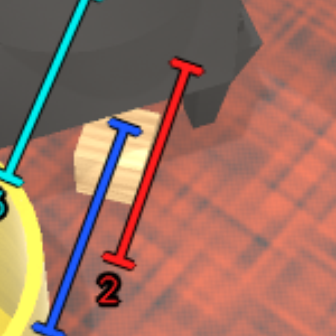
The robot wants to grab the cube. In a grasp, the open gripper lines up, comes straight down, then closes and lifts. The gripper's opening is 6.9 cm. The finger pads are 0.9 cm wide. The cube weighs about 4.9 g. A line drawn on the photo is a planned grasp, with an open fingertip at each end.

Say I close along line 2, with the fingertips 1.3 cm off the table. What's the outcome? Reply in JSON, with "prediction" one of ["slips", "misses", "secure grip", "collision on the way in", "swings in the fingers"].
{"prediction": "secure grip"}
